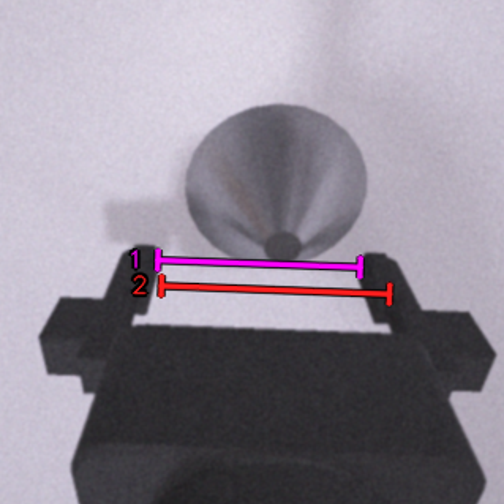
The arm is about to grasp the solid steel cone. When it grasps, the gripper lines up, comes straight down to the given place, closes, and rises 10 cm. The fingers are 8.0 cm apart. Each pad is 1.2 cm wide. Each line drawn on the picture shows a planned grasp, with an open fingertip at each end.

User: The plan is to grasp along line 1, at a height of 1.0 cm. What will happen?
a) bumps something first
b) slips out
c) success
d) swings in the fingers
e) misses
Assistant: b
